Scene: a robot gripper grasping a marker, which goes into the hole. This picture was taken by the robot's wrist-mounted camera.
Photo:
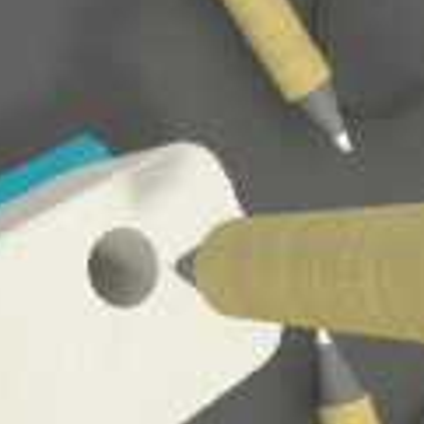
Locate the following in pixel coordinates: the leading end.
(172, 266)
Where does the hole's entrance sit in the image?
(124, 267)
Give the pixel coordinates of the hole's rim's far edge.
(159, 267)
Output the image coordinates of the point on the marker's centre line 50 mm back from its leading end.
(352, 270)
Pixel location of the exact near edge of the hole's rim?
(87, 268)
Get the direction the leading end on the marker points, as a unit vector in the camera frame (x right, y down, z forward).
[-0.40, 0.00, 0.92]
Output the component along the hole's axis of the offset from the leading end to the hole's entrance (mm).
22.7 mm
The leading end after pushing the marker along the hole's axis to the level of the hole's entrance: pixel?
(112, 267)
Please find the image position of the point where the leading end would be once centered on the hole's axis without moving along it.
(185, 266)
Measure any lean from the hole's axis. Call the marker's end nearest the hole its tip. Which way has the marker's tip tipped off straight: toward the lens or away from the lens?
Away from the lens, by 5°.
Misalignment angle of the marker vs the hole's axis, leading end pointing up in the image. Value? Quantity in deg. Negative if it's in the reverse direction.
+1
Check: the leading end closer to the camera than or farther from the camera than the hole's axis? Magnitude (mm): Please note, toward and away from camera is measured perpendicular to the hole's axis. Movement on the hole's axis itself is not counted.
closer, 2.7 mm
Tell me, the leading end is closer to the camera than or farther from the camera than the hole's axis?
closer
